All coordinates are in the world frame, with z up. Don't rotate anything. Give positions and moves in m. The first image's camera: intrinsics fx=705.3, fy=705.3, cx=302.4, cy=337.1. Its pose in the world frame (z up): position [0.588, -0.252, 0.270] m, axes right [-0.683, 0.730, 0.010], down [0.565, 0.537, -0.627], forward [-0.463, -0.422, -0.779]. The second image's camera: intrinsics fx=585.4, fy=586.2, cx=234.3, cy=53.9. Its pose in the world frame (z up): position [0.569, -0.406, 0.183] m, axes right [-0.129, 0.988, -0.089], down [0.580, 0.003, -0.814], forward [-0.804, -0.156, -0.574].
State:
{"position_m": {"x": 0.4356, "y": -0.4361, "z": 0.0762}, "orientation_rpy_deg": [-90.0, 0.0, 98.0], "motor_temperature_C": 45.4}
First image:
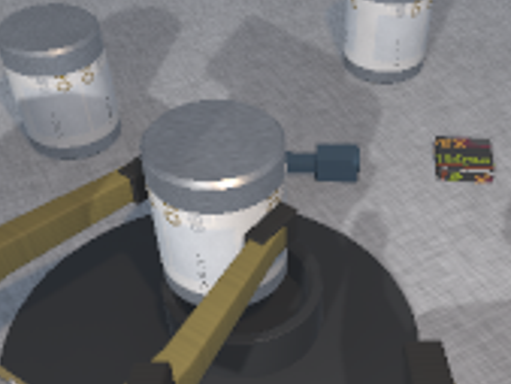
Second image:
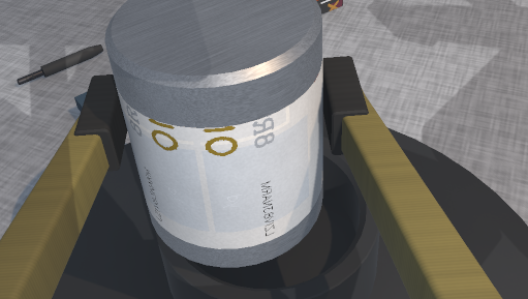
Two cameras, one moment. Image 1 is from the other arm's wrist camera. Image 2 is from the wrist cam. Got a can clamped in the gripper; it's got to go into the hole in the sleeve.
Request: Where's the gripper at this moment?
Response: {"x": 0.4356, "y": -0.4361, "z": 0.0762}
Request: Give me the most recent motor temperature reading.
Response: 45.4 C
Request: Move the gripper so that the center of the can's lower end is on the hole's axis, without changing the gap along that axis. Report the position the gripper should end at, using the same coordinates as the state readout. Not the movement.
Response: {"x": 0.4346, "y": -0.4264, "z": 0.0762}
